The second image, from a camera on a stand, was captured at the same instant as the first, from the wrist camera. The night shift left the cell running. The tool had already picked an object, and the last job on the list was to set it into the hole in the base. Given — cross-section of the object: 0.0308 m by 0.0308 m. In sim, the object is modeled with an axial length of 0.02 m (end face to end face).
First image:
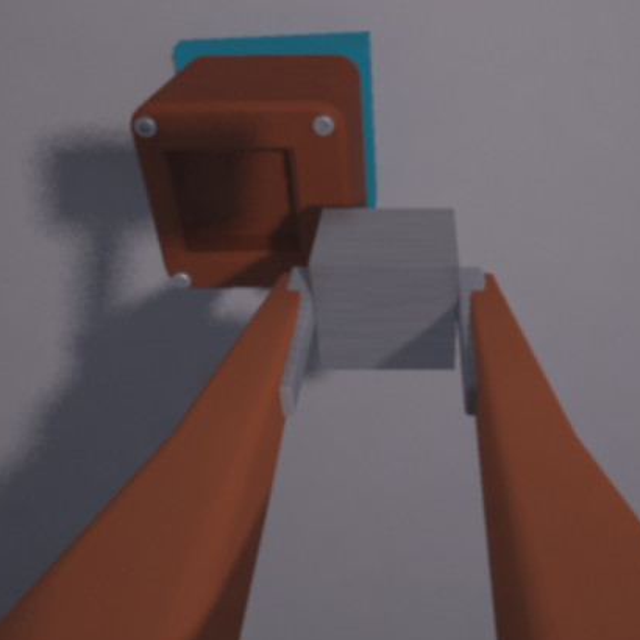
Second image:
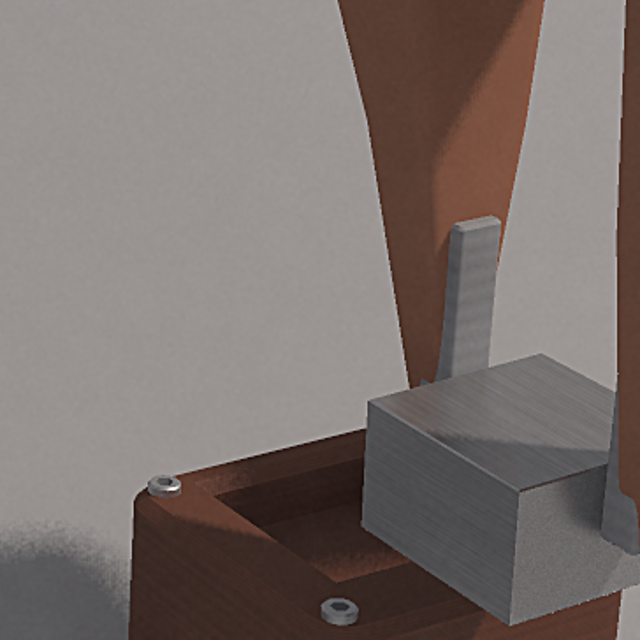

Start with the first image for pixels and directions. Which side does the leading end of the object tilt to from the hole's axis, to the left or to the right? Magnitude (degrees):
0.6° left

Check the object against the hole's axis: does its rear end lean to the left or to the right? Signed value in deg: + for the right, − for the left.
0.6

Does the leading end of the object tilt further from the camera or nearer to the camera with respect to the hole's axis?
Nearer

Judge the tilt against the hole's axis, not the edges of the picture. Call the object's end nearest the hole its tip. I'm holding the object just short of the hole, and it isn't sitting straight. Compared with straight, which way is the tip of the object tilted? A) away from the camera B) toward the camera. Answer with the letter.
B

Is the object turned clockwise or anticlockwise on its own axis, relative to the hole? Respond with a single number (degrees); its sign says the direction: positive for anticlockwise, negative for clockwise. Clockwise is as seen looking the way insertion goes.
-0.5
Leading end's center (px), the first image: (389, 259)
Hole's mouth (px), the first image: (233, 207)
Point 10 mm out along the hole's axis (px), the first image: (221, 229)
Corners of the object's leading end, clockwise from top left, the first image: (323, 207), (453, 207), (450, 305), (331, 305)
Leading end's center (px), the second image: (521, 548)
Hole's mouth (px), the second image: (357, 505)
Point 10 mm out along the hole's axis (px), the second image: (361, 447)
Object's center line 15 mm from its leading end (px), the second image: (528, 451)
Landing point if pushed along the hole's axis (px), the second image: (512, 639)
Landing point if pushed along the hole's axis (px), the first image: (391, 225)
